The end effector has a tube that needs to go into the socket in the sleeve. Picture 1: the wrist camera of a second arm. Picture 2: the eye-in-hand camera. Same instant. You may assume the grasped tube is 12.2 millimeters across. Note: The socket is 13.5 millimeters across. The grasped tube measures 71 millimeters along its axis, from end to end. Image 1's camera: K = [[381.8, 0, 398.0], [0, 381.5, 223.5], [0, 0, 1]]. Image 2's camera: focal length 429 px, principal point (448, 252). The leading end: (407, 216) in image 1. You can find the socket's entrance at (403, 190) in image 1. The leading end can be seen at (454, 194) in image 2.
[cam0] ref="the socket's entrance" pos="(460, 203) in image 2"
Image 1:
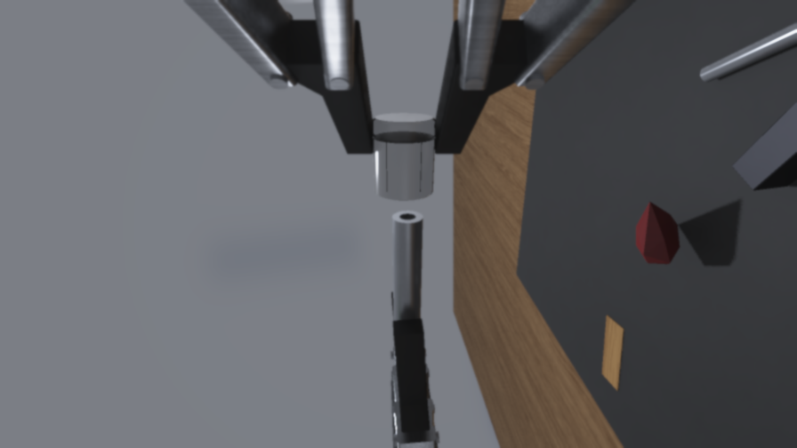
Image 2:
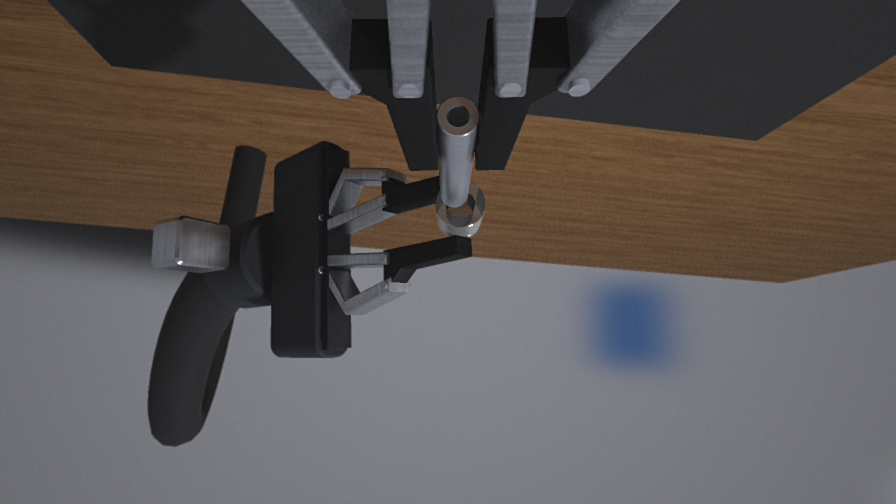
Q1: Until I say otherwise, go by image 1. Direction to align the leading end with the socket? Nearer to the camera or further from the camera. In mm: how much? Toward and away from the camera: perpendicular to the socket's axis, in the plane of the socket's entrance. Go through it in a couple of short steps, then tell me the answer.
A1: Image 1: leading end at (407, 216), socket at (403, 190)
Image 2: leading end at (454, 194), socket at (460, 203)
Let g be the gap along the axis, d the offset away from image 1's camera, and s the offset to the right in image 1
s ≈ 1.7 mm
In image 1 it looks 10.3 mm out along the axis: 0.95 g - 0.33 d = 10.3
In image 2 it looks -3.1 mm across the axis (right is positive): 0.99 d - 0.15 s = -3.1
Solving: g = 9.8 mm, d = -2.9 mm
So: 2.9 mm further

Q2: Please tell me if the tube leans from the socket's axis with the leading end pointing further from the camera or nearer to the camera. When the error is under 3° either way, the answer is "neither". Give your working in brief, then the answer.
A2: Leading end at (407, 216)
50 mm back along its center line: (407, 318)
If it were straight, that would be at (406, 318)
The difference has a component of 0.6 px further from the camera
At about 1.4 px/mm, that's 0.6 / 1.4 = 0.4 mm
Its tail end leans asin(0.4 / 50) = 0° that way
So: neither

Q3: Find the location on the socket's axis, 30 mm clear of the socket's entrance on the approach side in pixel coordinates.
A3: (403, 257)

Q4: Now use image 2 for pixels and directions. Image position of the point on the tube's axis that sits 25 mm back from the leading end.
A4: (455, 174)

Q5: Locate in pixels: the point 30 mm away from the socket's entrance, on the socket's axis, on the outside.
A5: (462, 182)

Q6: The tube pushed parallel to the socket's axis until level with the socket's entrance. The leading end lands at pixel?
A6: (453, 200)

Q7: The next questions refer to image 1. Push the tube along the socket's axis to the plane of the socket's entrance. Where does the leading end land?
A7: (407, 193)
